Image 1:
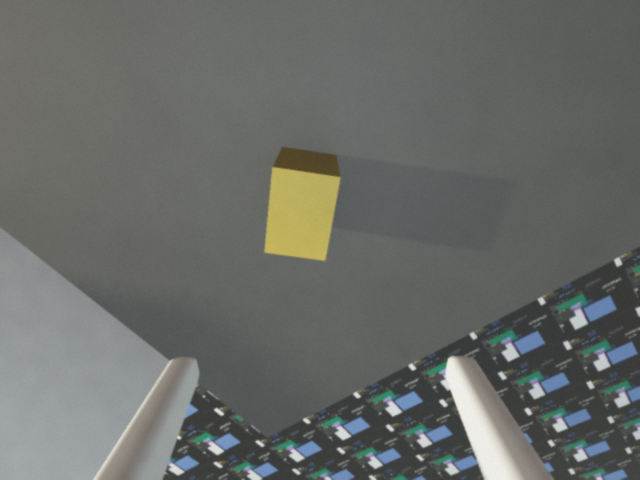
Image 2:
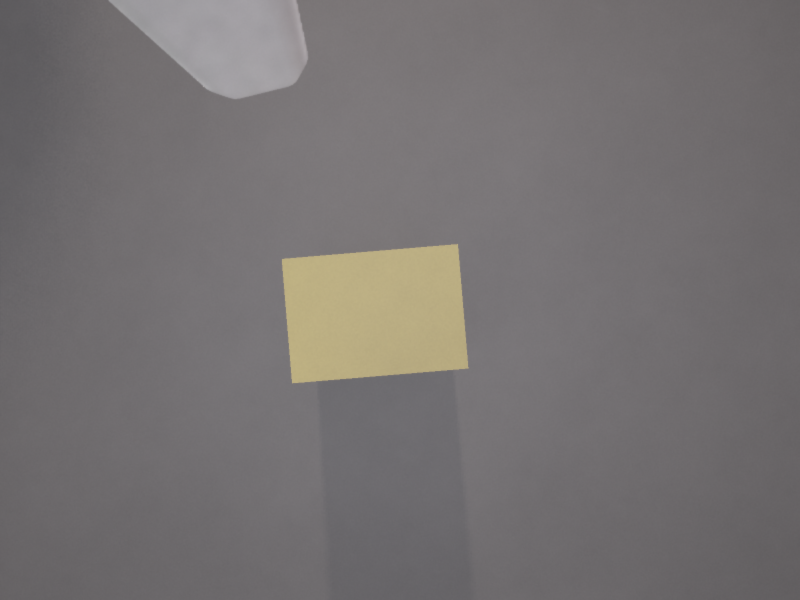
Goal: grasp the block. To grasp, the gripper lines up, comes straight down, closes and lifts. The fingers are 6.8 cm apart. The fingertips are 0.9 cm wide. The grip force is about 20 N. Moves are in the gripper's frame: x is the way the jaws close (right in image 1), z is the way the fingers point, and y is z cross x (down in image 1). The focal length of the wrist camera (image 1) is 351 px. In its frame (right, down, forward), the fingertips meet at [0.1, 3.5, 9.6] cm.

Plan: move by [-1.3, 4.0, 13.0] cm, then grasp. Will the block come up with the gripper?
No.

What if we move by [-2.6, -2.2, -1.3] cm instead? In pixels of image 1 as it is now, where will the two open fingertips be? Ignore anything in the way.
[40, 336] and [359, 335]

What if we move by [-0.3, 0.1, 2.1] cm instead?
[208, 320] and [415, 319]

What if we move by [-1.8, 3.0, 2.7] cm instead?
[186, 369] and [365, 369]

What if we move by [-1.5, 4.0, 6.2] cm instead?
[221, 329] and [361, 328]

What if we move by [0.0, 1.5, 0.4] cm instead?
[209, 395] and [435, 394]

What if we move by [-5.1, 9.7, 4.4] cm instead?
[155, 440] and [289, 440]

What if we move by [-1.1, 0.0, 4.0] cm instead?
[201, 285] and [382, 284]

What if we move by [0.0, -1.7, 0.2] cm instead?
[191, 311] and [456, 310]
